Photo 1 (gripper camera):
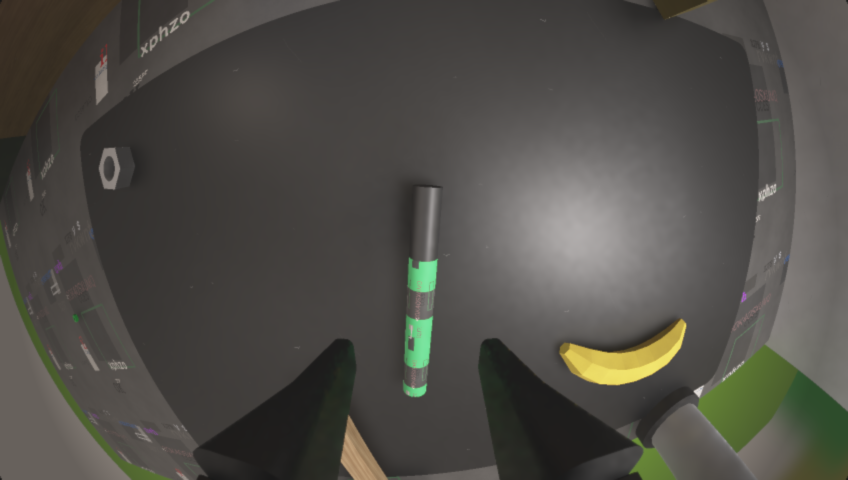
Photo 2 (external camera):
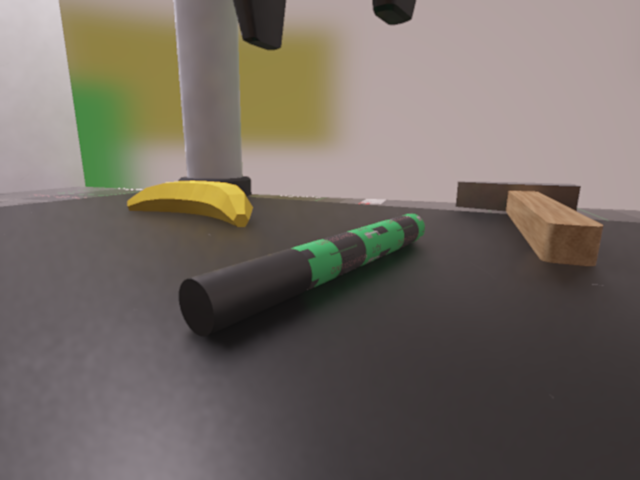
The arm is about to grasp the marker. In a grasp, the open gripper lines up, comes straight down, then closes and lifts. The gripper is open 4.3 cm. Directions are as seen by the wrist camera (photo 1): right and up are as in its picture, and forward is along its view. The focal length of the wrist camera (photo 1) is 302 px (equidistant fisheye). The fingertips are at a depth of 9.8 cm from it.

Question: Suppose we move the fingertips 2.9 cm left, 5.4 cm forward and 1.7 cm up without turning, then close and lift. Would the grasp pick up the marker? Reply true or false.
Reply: false
